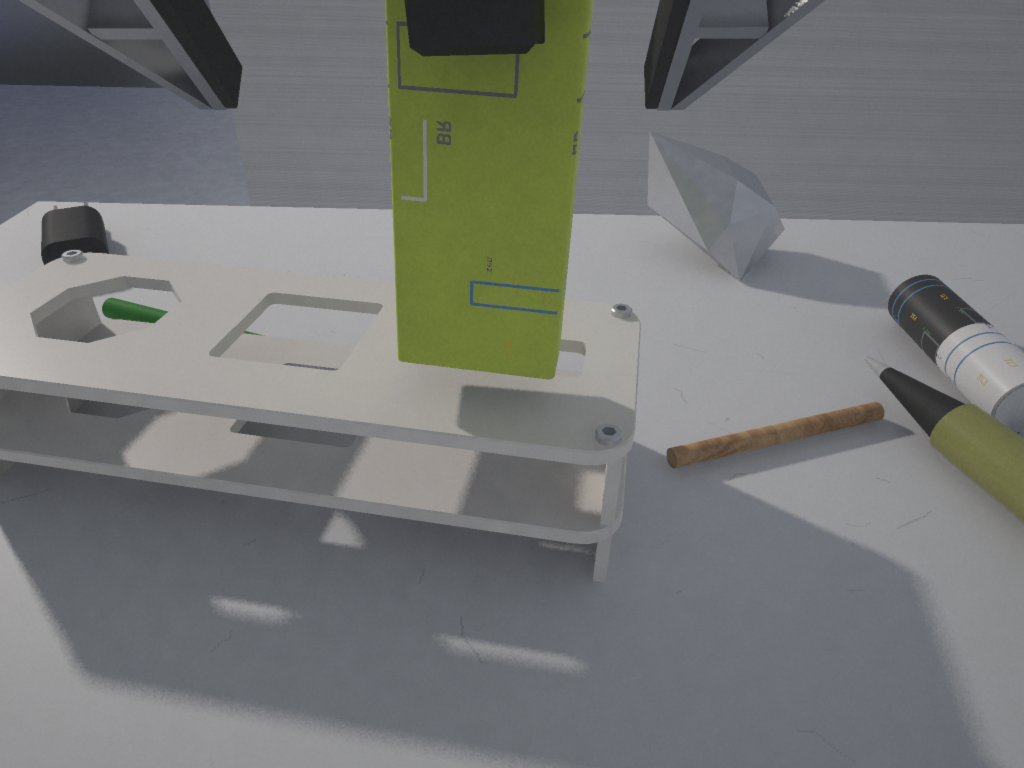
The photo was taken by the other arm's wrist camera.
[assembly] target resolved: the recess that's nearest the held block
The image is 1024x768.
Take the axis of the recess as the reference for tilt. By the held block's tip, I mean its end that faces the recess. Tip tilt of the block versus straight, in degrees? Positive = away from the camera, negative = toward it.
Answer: -4.6°
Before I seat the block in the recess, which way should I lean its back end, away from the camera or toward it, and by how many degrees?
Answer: Toward the camera, by 4.6 degrees.
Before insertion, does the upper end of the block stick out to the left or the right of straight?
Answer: right
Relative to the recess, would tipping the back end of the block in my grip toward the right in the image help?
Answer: No
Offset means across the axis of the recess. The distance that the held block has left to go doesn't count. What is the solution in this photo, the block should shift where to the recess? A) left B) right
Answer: B
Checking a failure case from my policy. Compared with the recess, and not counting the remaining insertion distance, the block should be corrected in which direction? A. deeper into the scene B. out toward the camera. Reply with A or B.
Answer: A
